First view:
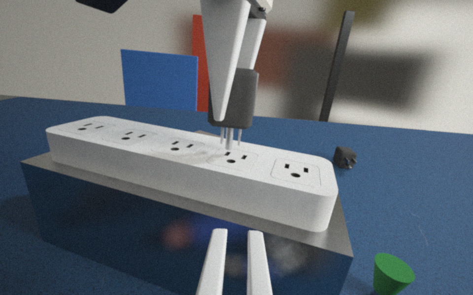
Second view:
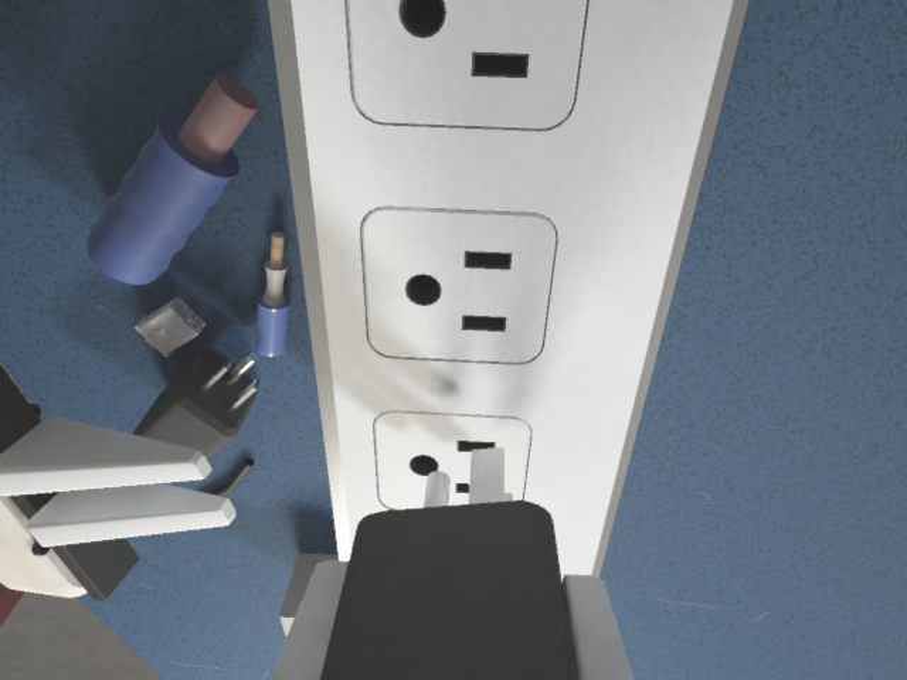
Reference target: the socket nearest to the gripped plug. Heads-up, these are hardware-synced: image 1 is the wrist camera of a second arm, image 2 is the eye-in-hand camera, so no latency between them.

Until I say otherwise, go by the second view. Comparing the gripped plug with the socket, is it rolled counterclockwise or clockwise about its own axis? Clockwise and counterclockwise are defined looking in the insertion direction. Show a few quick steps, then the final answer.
Across its tip, its midline runs from (428, 478) to (507, 471)
Matched to the socket, that would run from (427, 472) to (508, 478)
So it's rolled about 12° counterclockwise
Answer: Counterclockwise
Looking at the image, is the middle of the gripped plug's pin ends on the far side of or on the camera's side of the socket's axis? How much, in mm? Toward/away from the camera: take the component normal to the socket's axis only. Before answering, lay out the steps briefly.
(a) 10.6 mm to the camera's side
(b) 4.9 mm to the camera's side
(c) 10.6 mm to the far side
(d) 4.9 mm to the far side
The second view: tip at (467, 475), socket at (451, 467)
The first view: tip at (229, 146), socket at (233, 158)
Let g be the gap along the axis, d the offset away from the second view's camera, and s the offset to the right in the second view
s ≈ 3.5 mm
In the second view it looks 1.4 mm out along the axis: 0.72 g + 0.7 d - 0.01 s = 1.4
In the first view it looks 8.1 mm out along the axis: 0.91 g - 0.11 d + 0.39 s = 8.1
Solving: g = 6.8 mm, d = -4.9 mm
Answer: b
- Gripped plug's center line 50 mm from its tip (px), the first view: (234, 73)
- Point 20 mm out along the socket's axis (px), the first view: (236, 131)
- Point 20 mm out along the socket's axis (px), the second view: (445, 544)
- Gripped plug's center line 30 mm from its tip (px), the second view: (459, 612)
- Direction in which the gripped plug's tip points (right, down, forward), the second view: [0.06, -0.55, 0.83]
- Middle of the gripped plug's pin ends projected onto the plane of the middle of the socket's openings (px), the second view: (468, 451)
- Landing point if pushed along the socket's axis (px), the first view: (228, 154)
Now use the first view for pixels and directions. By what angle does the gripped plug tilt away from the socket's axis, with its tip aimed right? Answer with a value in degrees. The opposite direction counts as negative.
1
